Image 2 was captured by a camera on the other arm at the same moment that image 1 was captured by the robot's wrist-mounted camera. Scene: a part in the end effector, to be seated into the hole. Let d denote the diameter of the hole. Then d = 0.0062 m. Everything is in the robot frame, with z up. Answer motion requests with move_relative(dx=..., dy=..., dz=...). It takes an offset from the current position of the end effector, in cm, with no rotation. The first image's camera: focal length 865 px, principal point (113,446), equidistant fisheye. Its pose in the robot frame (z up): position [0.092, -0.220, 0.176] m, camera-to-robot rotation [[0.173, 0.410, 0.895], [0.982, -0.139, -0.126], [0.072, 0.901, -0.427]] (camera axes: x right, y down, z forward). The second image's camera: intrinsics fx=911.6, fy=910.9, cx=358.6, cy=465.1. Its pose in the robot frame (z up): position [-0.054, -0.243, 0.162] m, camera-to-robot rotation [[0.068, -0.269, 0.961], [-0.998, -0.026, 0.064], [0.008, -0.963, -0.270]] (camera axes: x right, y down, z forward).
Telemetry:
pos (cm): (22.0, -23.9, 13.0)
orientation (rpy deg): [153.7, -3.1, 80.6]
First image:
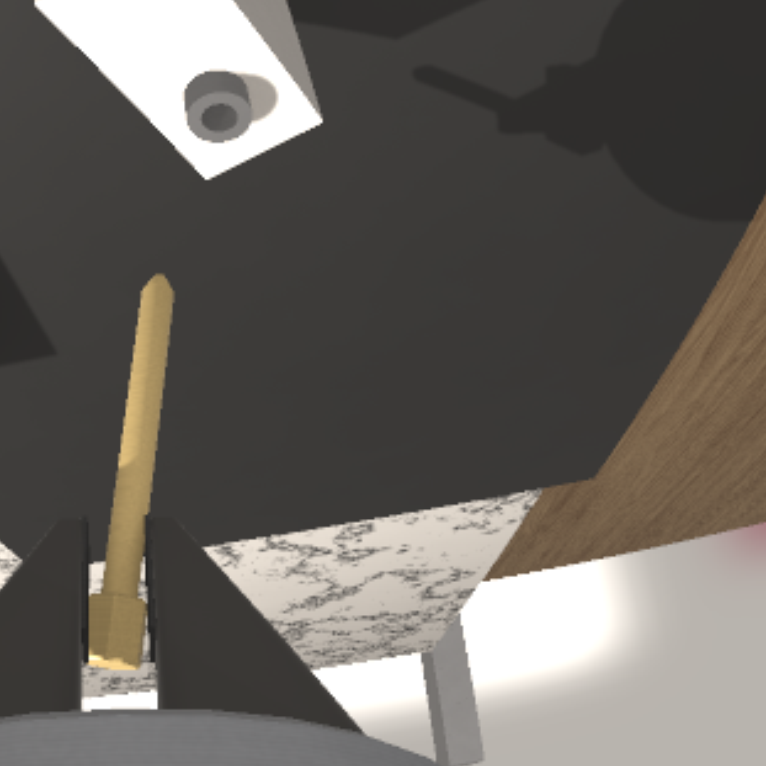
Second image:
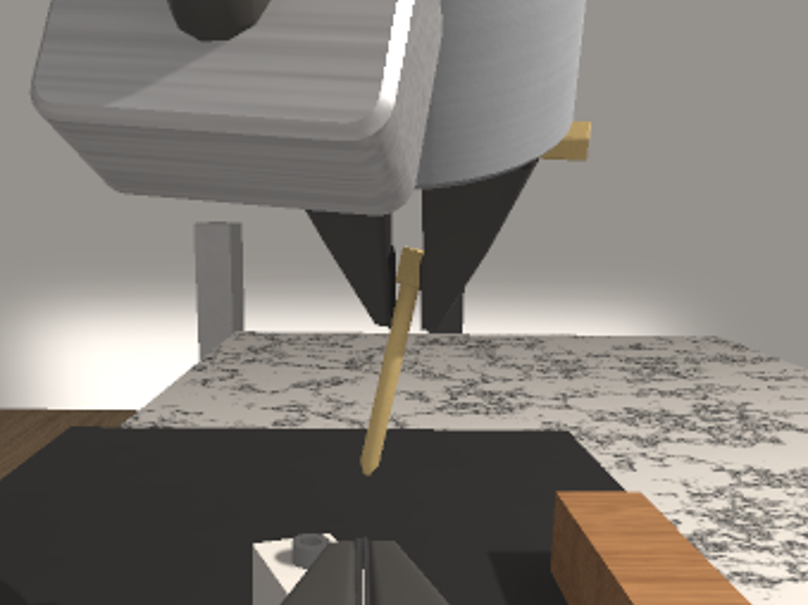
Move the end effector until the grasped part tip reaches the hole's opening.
move_relative(dx=-2.4, dy=1.5, dz=-1.4)
